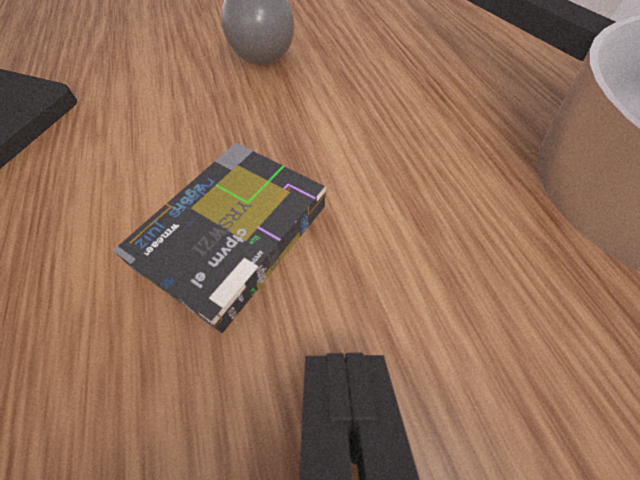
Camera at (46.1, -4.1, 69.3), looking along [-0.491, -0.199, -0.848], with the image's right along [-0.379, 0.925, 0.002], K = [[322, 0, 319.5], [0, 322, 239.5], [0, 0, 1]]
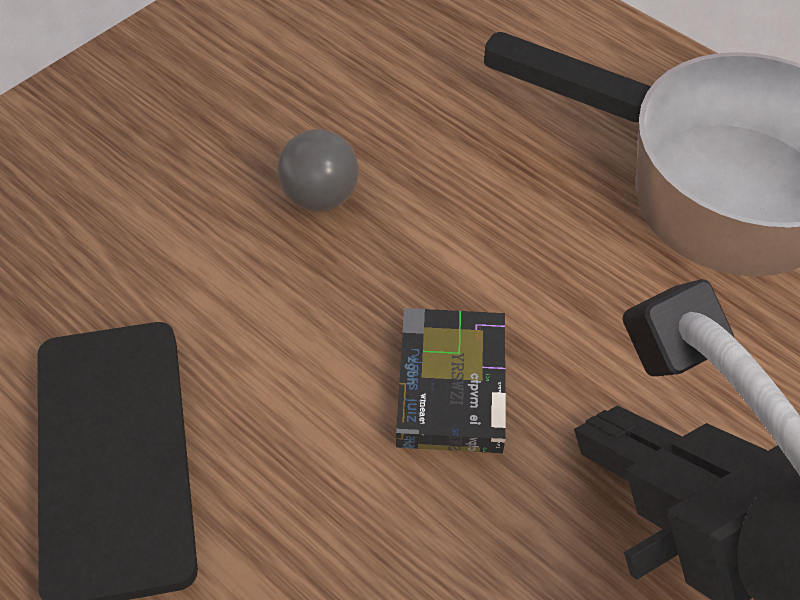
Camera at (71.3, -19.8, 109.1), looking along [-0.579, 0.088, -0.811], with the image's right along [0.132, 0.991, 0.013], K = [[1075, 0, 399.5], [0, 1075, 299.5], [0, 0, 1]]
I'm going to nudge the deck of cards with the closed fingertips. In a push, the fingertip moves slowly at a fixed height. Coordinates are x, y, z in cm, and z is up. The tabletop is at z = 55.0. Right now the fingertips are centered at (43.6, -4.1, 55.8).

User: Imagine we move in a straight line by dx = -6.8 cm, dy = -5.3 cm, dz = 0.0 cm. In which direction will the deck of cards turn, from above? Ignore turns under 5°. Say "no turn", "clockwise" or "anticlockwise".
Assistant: anticlockwise

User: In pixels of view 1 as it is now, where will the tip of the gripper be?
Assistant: (293, 205)

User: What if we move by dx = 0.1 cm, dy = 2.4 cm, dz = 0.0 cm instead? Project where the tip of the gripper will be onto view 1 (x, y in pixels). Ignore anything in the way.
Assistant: (401, 399)

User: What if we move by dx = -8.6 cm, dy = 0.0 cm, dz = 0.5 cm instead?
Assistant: (402, 204)
